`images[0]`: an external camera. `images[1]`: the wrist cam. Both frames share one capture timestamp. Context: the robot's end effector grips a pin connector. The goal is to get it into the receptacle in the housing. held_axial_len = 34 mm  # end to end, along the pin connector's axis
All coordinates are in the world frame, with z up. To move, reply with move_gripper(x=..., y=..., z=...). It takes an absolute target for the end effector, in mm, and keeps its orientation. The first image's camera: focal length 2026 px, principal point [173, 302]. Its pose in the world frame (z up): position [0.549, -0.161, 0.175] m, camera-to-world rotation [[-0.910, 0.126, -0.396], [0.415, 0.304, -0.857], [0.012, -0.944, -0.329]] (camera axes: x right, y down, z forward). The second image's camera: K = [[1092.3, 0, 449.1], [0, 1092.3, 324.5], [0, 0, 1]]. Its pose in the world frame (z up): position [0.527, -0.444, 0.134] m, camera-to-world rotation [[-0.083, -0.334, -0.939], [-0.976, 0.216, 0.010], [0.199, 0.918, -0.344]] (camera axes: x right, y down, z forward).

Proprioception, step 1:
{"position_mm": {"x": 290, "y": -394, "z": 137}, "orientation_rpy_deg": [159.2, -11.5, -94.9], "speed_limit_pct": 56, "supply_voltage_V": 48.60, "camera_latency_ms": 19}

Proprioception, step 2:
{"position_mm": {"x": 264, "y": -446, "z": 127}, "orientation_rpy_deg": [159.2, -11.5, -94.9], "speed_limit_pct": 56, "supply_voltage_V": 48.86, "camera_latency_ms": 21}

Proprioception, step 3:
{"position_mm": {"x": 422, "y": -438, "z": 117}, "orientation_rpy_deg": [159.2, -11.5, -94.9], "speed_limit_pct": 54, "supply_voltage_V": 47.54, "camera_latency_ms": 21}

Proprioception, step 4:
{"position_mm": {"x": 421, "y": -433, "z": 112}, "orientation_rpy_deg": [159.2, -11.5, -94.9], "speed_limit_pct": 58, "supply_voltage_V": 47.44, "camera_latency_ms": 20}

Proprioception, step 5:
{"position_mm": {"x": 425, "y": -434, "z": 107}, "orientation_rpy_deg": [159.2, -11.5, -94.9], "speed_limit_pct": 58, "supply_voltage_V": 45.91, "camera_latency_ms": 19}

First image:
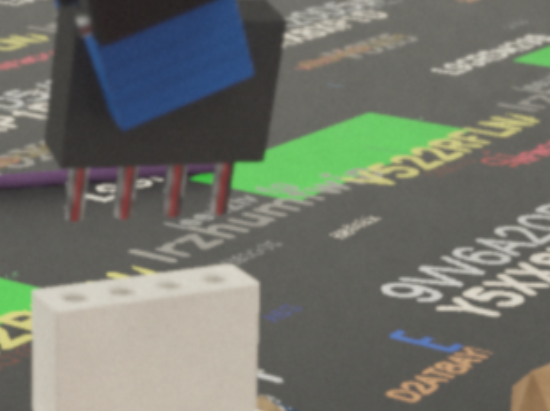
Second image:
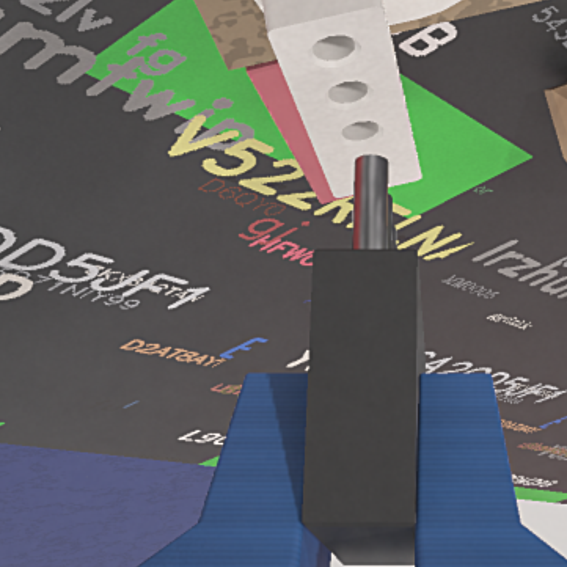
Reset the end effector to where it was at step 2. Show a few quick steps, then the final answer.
Now at {"x": 425, "y": -434, "z": 107}
Move by {"x": -161, "y": -12, "z": 20}
x: 425 - 161 = 264
y: -434 - 12 = -446
z: 107 + 20 = 127
Final answer: move_gripper(x=264, y=-446, z=127)

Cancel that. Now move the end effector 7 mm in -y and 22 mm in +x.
move_gripper(x=447, y=-441, z=107)
